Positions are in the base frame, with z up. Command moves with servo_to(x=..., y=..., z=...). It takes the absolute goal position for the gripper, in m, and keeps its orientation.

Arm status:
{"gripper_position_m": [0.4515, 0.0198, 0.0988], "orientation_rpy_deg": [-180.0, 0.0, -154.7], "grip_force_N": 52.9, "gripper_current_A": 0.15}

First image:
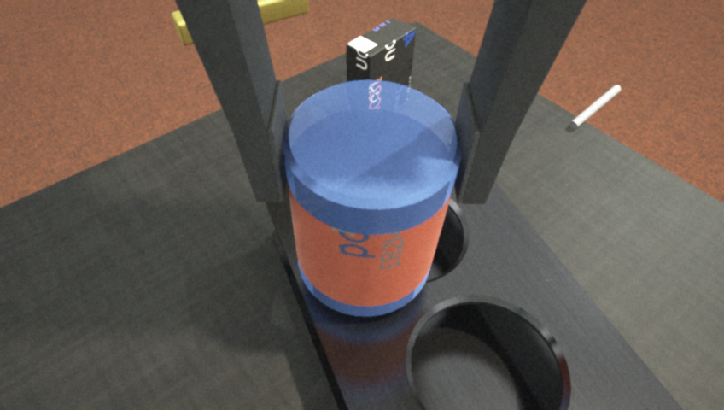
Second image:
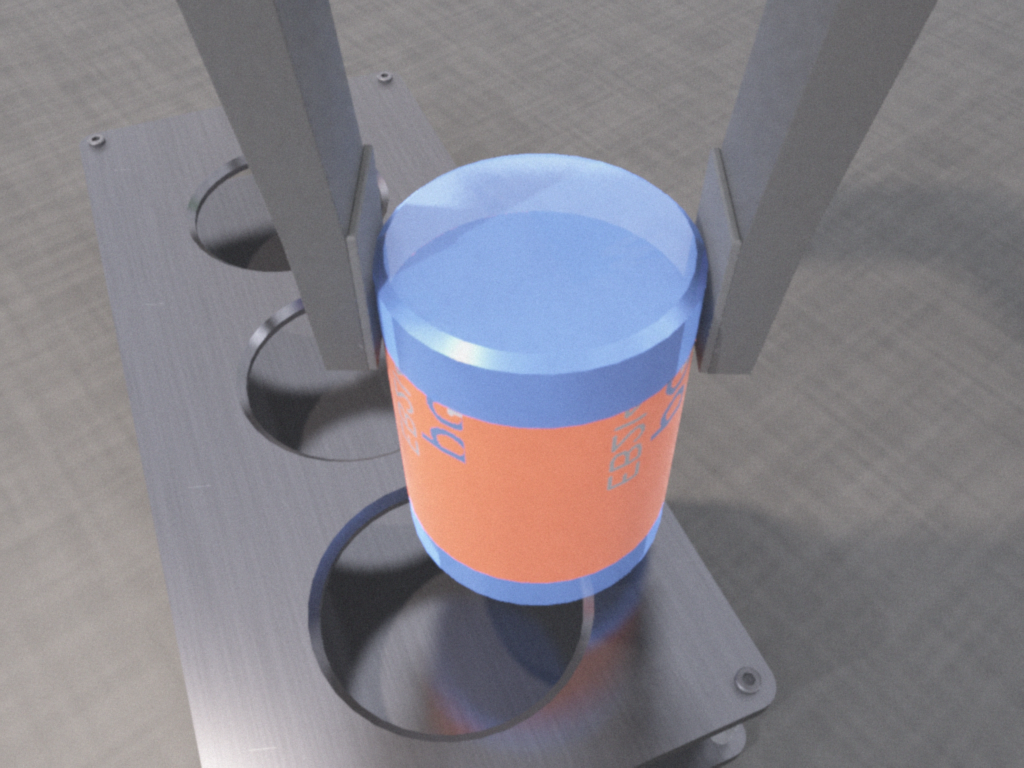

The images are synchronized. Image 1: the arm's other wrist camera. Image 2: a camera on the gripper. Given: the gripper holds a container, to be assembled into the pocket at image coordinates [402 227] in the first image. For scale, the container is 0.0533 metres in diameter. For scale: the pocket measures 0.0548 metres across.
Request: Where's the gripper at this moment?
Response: [0.4515, 0.0198, 0.0988]

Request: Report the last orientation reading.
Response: [-180.0, 0.0, -154.7]

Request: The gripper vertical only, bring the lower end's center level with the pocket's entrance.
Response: servo_to(x=0.4515, y=0.0198, z=0.0927)
